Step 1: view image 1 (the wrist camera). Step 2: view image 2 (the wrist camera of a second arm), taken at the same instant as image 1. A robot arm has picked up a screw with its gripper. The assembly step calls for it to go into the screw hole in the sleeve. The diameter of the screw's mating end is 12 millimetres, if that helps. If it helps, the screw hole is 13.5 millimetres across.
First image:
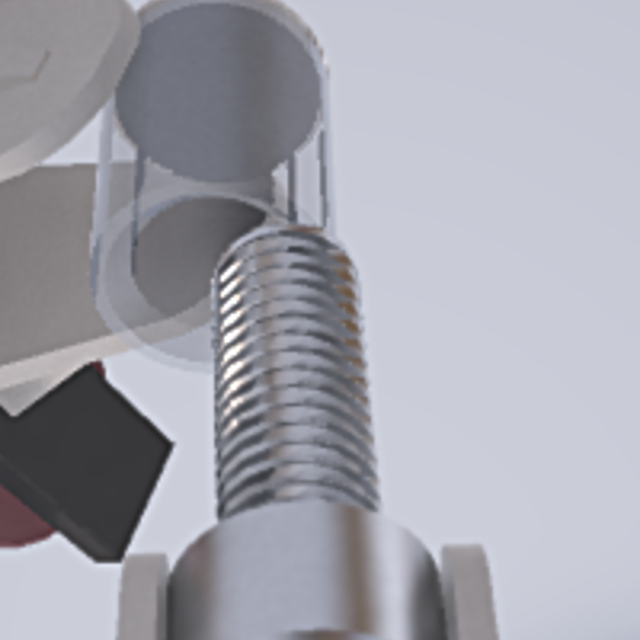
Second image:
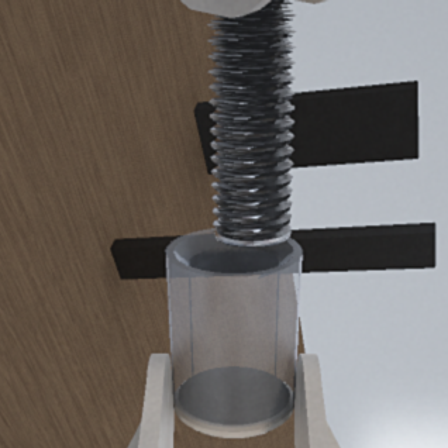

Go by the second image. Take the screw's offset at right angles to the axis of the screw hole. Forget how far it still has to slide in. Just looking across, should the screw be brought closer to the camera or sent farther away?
closer
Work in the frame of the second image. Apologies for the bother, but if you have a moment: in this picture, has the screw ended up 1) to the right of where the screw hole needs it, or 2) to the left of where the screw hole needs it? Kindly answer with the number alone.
1
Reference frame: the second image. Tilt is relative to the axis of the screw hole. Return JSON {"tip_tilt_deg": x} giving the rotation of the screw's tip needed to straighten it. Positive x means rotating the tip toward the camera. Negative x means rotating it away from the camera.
{"tip_tilt_deg": -2}
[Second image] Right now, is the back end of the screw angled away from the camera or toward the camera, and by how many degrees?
Away from the camera, 2 degrees
